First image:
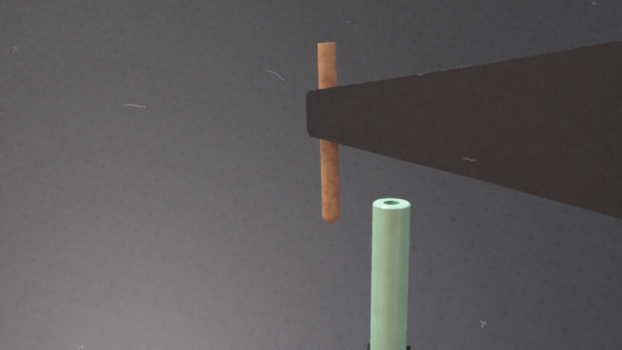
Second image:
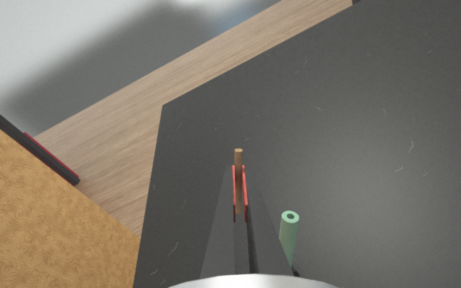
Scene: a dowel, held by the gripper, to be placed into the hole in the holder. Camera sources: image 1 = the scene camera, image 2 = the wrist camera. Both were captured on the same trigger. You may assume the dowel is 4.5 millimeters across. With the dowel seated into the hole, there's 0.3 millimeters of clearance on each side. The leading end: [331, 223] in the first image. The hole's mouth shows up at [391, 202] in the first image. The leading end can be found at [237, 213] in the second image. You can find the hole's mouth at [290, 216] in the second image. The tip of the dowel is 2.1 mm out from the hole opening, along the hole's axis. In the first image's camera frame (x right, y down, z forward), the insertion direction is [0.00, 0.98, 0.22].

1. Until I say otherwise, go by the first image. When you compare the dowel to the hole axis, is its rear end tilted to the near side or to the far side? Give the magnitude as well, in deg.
1 degree to the far side

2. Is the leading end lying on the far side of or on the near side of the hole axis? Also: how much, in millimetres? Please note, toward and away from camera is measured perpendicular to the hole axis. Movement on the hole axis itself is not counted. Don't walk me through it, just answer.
30 mm to the near side

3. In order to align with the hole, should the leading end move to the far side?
Yes

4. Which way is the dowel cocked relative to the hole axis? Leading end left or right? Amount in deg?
2 degrees right

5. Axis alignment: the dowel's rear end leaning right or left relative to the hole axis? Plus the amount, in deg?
2 degrees left

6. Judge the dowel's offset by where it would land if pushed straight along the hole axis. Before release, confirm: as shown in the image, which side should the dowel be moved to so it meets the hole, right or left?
Right

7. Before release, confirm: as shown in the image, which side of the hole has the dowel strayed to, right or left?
Left
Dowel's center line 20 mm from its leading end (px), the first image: [329, 146]
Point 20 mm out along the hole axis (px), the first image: [393, 135]
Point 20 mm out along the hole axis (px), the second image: [294, 191]
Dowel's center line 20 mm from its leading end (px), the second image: [238, 187]
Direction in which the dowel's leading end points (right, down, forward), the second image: [0.00, 0.90, 0.43]
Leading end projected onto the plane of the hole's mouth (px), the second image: [237, 215]
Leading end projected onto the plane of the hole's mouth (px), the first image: [331, 230]

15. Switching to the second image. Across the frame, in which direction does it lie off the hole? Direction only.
left

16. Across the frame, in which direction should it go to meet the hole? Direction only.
right
